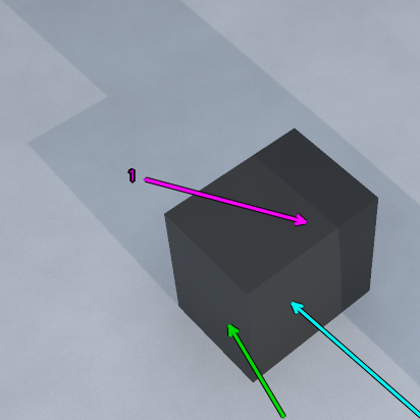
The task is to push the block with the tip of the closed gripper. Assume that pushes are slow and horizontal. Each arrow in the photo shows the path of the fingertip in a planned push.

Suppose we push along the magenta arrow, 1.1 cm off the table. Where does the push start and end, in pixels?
From (146, 179) to (304, 221)

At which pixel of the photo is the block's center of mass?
(273, 254)

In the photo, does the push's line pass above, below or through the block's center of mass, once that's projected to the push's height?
Above it

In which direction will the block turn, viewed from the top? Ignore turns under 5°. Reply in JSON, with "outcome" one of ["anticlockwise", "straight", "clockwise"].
{"outcome": "clockwise"}
